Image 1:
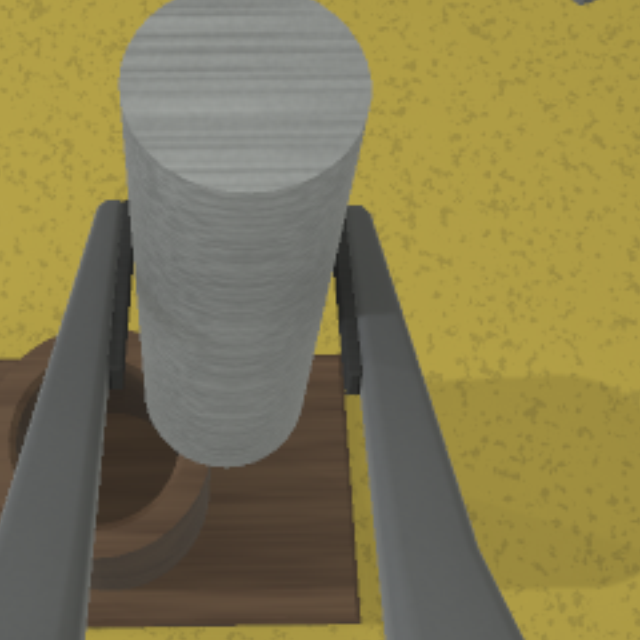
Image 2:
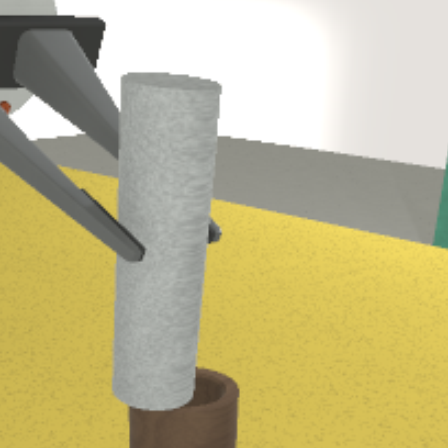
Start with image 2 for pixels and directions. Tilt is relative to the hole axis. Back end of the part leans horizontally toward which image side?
Right
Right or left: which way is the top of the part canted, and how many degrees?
Right, 4 degrees
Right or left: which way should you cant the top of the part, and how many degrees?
Left, 4 degrees
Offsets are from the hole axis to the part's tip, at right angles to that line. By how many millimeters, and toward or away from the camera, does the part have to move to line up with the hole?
19 mm away from the camera.
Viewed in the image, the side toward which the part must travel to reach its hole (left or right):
Right
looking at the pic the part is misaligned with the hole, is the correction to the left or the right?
to the right
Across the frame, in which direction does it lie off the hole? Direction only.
left
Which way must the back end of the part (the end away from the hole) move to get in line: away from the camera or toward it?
Away from the camera
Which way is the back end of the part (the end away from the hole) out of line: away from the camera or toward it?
Toward it
